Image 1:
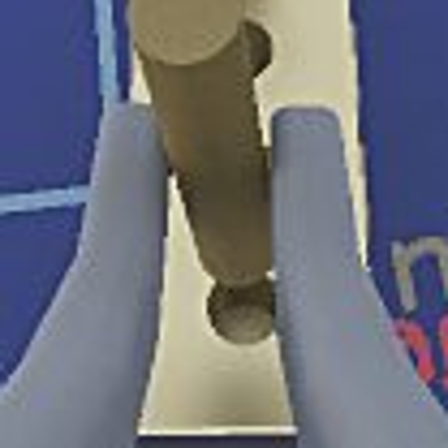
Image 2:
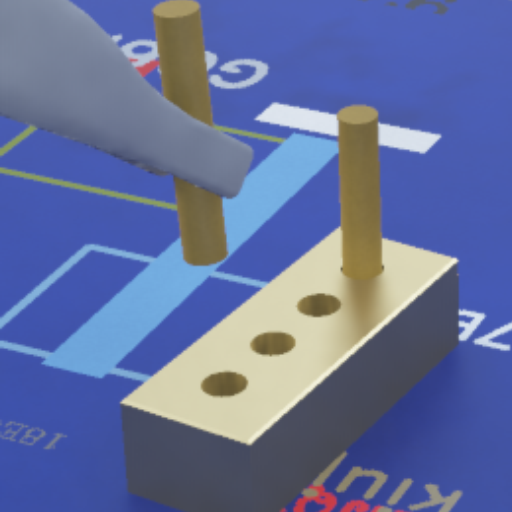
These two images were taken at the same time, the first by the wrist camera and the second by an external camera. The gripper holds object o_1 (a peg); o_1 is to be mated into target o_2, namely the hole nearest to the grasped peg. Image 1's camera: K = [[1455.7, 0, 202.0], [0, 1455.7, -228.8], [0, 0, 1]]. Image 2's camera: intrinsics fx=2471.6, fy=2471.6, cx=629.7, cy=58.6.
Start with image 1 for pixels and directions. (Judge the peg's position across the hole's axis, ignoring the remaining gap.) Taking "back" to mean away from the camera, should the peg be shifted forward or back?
back

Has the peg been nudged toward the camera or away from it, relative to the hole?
Toward it

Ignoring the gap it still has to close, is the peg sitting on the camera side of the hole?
Yes

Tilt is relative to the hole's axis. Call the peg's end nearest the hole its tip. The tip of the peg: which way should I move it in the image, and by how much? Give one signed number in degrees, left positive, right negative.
3.4°
